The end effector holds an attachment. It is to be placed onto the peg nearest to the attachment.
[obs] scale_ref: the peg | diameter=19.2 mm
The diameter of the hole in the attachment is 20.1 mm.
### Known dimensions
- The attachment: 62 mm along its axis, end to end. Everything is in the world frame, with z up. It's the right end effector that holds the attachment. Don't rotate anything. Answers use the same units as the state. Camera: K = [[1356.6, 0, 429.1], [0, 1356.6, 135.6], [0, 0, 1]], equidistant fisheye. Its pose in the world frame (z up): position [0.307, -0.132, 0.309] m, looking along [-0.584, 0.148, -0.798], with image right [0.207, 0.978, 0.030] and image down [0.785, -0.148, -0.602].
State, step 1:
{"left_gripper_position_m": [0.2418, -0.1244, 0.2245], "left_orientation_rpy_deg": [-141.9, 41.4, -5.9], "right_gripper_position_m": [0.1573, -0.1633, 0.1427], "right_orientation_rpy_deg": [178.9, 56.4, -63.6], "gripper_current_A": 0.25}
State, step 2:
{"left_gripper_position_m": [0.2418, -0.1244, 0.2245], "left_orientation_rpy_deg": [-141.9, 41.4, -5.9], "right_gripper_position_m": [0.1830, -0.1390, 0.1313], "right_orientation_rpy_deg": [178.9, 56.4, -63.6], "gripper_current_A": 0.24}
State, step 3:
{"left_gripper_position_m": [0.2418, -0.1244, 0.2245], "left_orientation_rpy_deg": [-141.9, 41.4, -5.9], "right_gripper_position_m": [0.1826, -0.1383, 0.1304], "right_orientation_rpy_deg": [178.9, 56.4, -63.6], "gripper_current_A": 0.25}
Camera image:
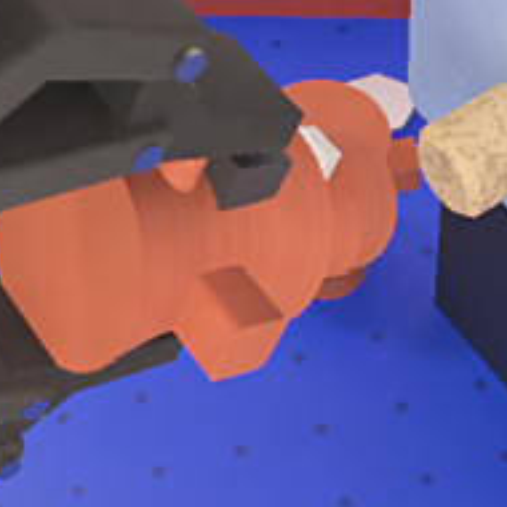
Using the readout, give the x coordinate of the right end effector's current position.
0.1826
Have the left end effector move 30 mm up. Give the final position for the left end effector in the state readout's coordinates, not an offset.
[0.2418, -0.1244, 0.2545]
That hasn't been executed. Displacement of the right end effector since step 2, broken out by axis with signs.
[-0.0004, 0.0007, -0.0009]
